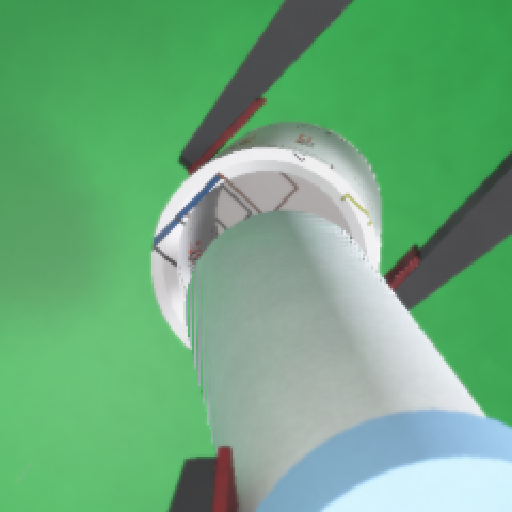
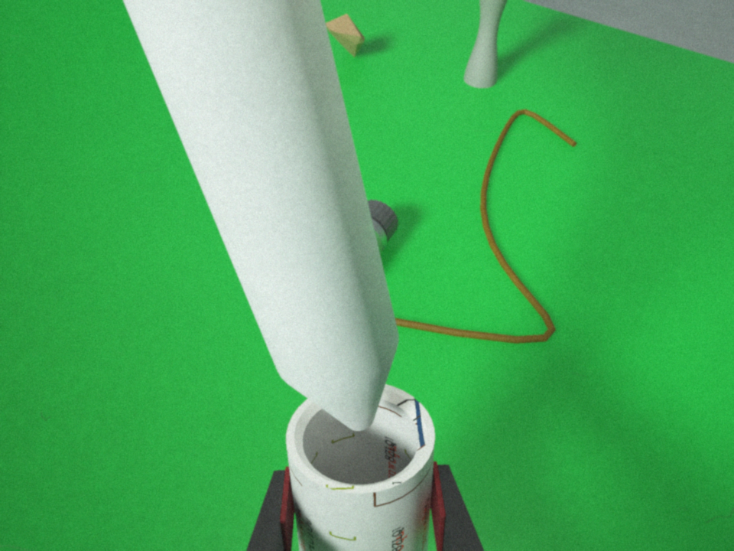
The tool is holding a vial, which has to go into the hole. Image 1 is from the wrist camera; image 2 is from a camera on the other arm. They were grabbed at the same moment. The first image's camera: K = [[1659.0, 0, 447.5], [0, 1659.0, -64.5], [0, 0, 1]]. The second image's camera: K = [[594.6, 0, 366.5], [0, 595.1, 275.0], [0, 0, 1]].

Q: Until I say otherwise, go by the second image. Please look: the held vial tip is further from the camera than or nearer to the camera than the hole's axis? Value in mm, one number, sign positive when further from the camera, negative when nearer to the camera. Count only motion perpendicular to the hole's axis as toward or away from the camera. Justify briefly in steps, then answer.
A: Tip at (360, 419), hole at (360, 431)
Gap along the axis ≈ 3.8 mm
Pushed straight in, it lands at (360, 431)
Its miss has a component of 0.2 px nearer to the camera
Scale that way ≈ 3.33 px/mm
Offset = 0.2 / 3.33 = 0.1 mm
=> -0.1
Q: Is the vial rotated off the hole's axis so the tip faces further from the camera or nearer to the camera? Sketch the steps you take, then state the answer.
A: If it were straight, the vial would be seen about 45° from end-on
It's seen about 42° from end-on
Its rear end leans 45 - 42 = 3° nearer to the camera, so its tip points further from the camera
=> Further
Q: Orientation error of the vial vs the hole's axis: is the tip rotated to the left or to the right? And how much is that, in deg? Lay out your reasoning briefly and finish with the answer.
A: Tip at (360, 419)
50 mm back along its center line: (299, 230)
If it were straight, that would be at (354, 214)
The difference has a component of 54.8 px to the left
At about 5.72 px/mm, that's 54.8 / 5.72 = 9.6 mm
Its rear end leans asin(9.6 / 50) = 11° that way, so its tip points to the right
=> Right, 11°
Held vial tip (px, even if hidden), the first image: (263, 265)
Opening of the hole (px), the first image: (265, 261)
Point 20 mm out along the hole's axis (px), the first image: (253, 284)
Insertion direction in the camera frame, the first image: [-0.03, 0.04, 1.00]
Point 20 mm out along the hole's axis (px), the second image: (358, 362)
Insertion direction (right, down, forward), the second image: [0.01, 0.85, 0.53]
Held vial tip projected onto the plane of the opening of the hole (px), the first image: (265, 261)
